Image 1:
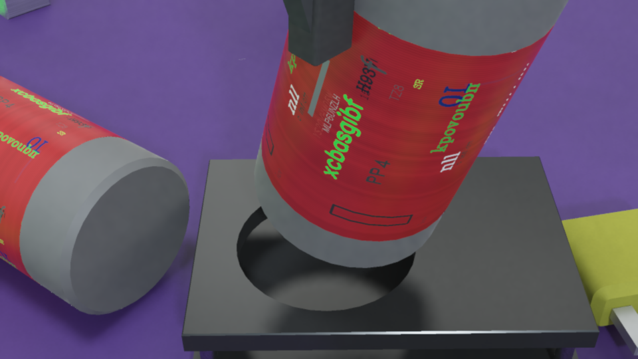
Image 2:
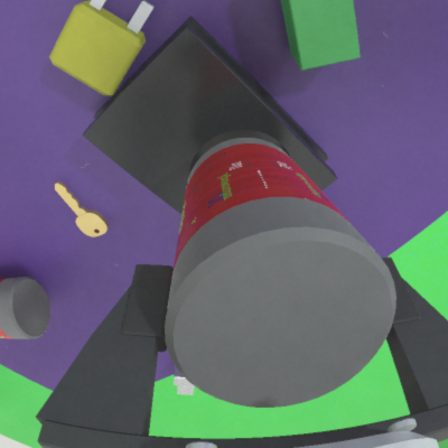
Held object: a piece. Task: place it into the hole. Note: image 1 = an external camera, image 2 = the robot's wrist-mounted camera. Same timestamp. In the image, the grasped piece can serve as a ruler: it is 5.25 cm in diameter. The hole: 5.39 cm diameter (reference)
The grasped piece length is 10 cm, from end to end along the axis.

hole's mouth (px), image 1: (326, 243)
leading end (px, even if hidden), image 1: (347, 188)
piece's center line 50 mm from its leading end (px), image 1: (397, 64)
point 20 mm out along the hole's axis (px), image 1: (325, 192)
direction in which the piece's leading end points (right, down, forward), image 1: [-0.21, 0.58, 0.79]
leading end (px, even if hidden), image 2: (244, 193)
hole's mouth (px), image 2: (241, 175)
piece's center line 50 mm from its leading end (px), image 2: (258, 241)
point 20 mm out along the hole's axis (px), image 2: (244, 199)
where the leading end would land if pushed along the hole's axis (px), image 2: (241, 163)
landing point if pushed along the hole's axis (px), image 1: (345, 254)

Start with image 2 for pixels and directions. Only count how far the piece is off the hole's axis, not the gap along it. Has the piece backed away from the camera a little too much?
No

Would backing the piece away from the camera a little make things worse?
No

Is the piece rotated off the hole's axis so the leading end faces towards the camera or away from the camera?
away

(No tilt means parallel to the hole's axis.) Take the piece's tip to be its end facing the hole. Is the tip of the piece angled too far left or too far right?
Too far left

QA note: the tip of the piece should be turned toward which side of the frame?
Right

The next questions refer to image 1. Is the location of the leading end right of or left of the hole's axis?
right
